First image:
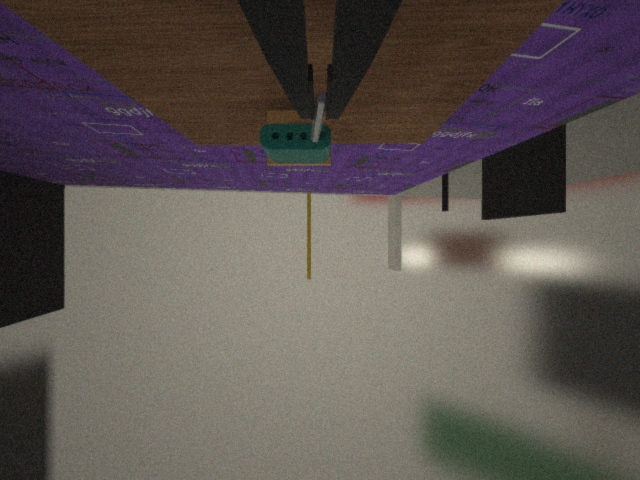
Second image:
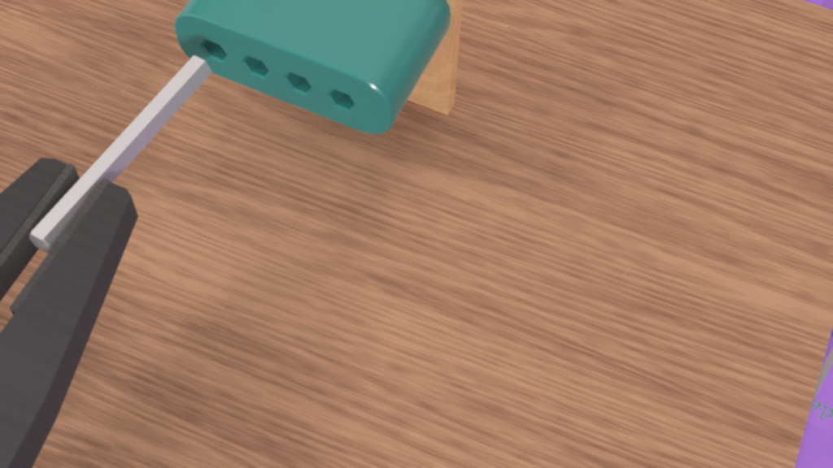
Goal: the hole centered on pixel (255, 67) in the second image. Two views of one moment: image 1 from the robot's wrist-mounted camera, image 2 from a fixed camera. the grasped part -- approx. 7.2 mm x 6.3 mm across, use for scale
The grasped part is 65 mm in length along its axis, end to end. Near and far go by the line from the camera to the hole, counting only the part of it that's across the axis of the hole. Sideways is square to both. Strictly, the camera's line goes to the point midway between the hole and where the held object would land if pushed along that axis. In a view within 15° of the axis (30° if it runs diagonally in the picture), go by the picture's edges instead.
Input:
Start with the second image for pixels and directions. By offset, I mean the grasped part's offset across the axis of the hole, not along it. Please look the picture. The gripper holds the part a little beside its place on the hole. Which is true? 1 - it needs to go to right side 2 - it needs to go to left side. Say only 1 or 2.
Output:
1
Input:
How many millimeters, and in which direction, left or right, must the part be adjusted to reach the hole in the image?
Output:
11.8 mm, right
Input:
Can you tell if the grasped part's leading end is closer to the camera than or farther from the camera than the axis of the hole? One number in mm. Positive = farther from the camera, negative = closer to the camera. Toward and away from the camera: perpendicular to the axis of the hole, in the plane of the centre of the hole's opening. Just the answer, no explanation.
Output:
-1.9
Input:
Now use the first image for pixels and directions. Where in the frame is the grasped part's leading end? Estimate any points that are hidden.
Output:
(314, 138)
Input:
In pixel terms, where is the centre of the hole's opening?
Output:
(304, 135)
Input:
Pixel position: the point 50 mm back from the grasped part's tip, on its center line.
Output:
(319, 109)
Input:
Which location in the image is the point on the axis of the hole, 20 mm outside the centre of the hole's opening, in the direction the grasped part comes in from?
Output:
(302, 124)
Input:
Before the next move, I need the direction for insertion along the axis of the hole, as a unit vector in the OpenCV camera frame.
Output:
[0.00, 0.00, 1.00]
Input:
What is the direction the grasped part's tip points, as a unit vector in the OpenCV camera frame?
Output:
[-0.08, -0.05, 0.99]
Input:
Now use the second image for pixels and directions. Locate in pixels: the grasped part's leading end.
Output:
(201, 65)
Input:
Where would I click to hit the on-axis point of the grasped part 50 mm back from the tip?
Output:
(79, 199)
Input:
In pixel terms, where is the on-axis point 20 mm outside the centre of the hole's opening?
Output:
(218, 122)
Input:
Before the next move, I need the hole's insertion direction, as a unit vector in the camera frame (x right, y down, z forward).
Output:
[0.42, -0.77, 0.48]
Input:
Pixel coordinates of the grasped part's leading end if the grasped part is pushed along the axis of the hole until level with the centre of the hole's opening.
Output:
(220, 38)
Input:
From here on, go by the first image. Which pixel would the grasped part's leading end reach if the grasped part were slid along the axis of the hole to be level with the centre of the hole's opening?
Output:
(314, 143)
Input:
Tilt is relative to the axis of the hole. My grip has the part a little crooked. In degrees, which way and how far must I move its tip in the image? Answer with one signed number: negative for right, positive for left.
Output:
-5°
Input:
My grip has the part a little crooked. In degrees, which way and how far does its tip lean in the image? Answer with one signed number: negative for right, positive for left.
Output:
5°
